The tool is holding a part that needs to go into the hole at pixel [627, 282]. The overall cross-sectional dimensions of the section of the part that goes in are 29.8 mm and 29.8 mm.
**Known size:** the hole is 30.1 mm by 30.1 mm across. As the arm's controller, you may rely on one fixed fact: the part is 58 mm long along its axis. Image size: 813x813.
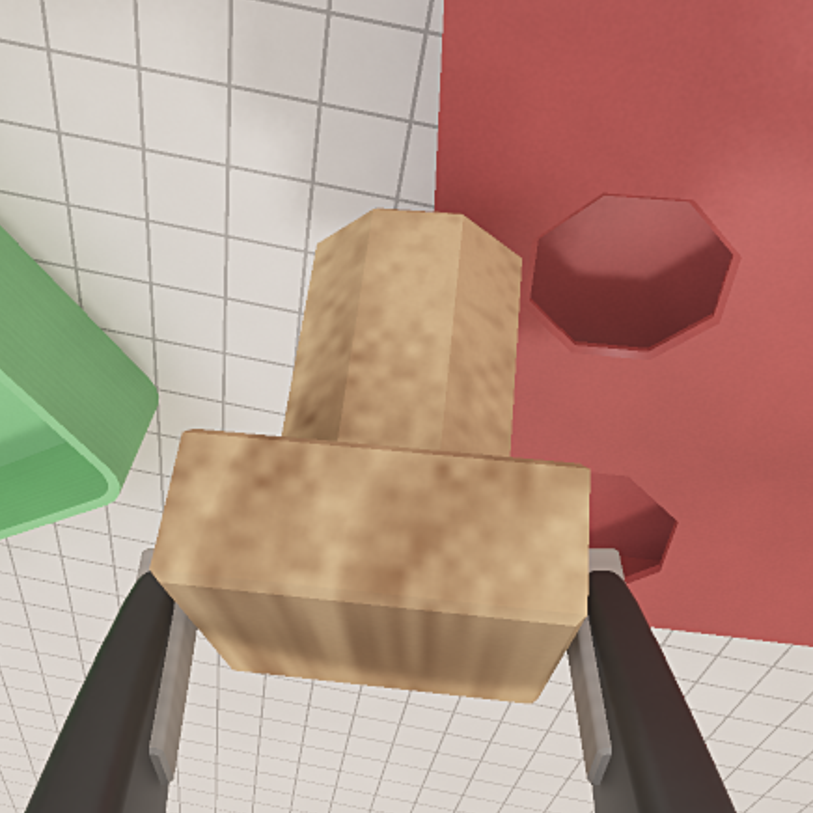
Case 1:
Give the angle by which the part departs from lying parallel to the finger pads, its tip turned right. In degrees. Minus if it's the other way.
7
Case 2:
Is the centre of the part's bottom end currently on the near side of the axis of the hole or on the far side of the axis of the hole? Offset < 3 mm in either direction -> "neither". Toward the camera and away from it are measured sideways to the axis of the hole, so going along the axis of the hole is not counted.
Near side
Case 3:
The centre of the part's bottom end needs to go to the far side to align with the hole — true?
Yes
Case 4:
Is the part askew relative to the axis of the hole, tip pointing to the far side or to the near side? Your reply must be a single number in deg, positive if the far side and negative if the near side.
-17
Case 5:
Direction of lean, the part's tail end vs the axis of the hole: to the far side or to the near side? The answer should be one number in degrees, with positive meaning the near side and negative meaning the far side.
-17
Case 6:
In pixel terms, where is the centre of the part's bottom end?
(419, 269)
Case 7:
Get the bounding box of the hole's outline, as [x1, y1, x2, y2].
[530, 200, 730, 354]
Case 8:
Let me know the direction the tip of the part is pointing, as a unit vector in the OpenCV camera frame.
[0.12, -0.88, 0.45]
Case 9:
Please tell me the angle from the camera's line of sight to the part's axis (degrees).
54°
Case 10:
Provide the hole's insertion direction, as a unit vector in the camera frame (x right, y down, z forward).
[0.14, -0.71, 0.69]
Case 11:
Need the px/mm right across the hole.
6.4
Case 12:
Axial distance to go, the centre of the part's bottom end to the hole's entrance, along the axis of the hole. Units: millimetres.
10.8 mm
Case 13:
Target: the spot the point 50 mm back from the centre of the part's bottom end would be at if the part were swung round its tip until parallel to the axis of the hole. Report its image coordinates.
(370, 533)
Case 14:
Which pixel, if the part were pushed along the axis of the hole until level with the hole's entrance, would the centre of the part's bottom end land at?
(427, 228)
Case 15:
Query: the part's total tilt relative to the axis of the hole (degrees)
17°
